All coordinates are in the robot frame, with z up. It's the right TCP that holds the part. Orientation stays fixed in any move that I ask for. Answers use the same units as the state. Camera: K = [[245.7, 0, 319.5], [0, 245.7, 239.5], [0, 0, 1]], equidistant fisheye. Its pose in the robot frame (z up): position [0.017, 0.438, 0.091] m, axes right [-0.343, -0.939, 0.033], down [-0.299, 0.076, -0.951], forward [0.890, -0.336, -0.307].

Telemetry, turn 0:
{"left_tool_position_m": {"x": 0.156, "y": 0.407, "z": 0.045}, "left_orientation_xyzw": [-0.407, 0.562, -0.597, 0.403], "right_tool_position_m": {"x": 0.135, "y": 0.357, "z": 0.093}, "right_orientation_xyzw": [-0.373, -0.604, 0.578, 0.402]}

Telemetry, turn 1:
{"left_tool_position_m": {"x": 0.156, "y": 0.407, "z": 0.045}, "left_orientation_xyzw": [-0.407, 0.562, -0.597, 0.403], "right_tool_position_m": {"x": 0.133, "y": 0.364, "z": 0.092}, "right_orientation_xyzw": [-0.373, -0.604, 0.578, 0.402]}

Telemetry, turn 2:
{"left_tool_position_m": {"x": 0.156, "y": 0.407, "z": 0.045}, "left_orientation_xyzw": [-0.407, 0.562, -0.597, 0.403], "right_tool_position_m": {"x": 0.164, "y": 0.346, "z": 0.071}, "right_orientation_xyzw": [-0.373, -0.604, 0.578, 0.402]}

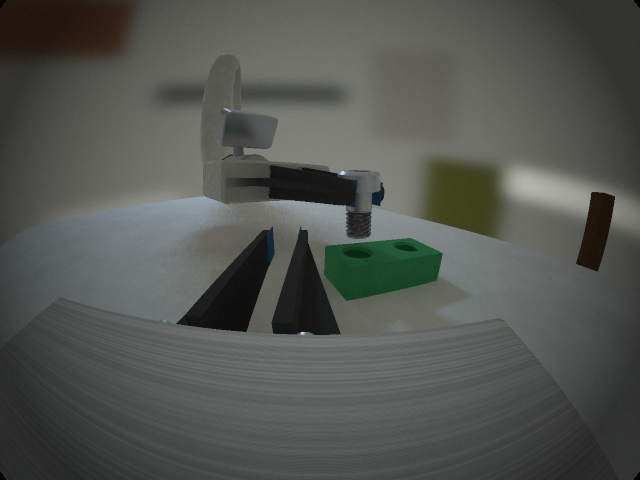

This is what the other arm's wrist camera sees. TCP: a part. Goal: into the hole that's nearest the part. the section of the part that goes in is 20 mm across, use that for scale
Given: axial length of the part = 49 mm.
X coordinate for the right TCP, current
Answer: 0.164 m
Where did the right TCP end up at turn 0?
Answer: {"x": 0.135, "y": 0.357, "z": 0.093}
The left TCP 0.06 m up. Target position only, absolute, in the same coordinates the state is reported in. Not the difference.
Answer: {"x": 0.156, "y": 0.407, "z": 0.105}
